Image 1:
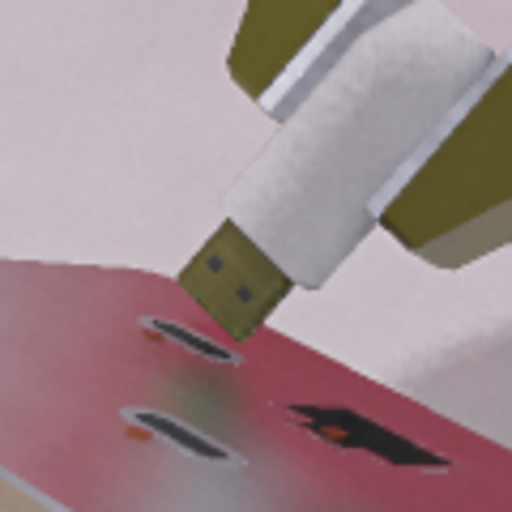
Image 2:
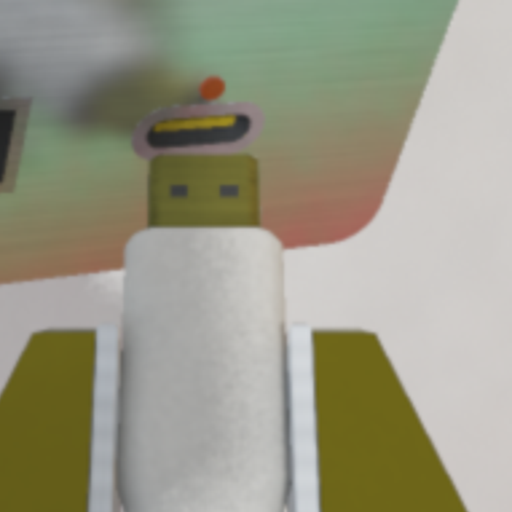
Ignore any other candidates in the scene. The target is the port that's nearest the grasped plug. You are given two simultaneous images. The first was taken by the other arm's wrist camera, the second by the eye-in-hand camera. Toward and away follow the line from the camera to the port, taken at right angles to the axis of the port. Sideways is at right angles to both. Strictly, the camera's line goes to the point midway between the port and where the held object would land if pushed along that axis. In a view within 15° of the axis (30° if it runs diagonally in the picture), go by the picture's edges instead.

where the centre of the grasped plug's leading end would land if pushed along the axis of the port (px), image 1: (199, 342)

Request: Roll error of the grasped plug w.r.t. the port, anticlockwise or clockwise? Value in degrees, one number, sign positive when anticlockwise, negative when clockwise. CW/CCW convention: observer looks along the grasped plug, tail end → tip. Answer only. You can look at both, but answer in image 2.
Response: 16
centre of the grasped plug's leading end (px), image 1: (208, 311)

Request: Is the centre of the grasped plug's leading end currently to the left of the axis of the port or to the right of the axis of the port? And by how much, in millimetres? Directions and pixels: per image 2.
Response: left, 1 mm
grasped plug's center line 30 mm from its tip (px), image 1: (457, 29)
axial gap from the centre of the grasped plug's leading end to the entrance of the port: 3 mm
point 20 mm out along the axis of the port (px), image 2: (308, 323)
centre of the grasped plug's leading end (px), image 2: (204, 160)
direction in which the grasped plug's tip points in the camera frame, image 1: [-0.66, 0.71, 0.24]

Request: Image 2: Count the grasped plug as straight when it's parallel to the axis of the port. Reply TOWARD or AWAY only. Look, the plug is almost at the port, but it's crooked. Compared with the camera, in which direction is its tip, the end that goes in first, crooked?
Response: TOWARD

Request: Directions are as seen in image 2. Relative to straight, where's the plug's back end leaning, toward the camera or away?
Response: It's leaning away from the camera.
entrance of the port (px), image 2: (199, 130)
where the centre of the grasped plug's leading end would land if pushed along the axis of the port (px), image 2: (191, 137)

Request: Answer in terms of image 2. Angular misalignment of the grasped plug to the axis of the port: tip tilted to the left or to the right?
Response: right

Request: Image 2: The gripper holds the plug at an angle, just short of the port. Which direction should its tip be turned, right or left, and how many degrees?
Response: Left, 25 degrees
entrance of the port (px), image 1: (190, 339)
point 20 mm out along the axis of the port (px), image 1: (256, 103)
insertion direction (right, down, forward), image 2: [-0.37, -0.58, 0.73]
